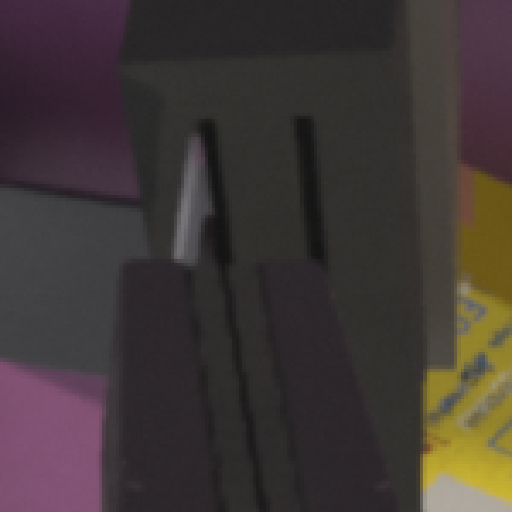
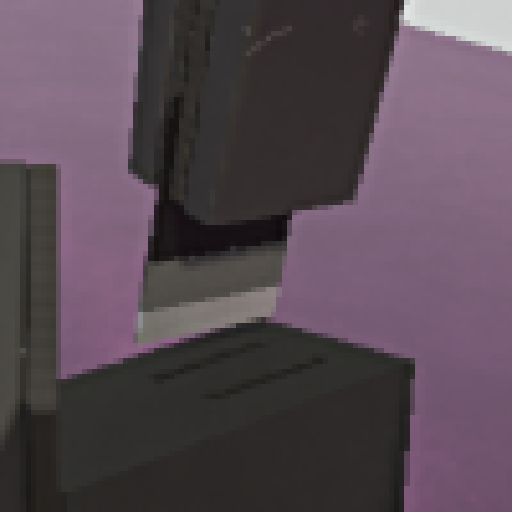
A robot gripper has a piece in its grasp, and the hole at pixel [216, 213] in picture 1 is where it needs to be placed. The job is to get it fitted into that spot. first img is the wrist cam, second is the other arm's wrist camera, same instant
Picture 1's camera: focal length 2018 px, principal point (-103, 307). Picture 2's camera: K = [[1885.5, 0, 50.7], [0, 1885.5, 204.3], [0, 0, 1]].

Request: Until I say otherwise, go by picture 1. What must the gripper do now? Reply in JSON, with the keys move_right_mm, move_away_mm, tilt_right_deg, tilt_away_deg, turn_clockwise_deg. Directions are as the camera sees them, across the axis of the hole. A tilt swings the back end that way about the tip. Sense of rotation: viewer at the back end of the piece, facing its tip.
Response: {"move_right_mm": 2.8, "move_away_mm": 1.1, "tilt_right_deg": -12, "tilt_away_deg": -1, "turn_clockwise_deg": -13}
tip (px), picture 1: (183, 219)
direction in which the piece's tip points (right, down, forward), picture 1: [0.00, -0.71, 0.70]
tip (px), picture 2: (205, 328)
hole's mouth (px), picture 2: (211, 358)
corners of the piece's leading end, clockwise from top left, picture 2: (133, 341), (269, 312), (273, 315), (137, 344)
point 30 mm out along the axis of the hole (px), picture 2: (223, 99)
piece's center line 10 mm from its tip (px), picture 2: (218, 250)
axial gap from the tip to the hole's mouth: 2.7 mm
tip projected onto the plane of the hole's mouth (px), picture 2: (204, 350)
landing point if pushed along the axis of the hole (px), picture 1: (186, 200)
